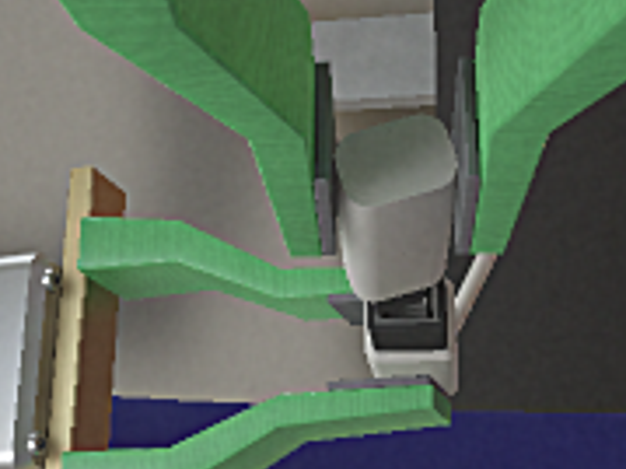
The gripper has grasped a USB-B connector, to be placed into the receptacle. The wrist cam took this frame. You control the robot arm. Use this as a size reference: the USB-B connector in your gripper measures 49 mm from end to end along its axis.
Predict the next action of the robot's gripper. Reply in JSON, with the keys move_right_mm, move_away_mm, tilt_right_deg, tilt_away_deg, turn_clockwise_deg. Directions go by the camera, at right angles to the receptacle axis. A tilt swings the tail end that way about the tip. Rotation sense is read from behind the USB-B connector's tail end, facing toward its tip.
{"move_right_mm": 1.7, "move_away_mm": -0.6, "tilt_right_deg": -4, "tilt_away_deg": 1, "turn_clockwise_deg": 16}

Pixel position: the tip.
(393, 287)

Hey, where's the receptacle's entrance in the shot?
(405, 295)

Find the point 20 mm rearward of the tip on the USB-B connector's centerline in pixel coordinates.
(394, 245)

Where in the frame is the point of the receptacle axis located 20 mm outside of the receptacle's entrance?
(397, 253)

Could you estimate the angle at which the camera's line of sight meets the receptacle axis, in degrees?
18

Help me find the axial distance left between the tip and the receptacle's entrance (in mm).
3.2

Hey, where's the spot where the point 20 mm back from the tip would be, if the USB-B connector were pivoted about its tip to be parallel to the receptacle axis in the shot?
(384, 244)

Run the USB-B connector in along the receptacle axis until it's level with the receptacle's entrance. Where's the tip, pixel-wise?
(394, 293)
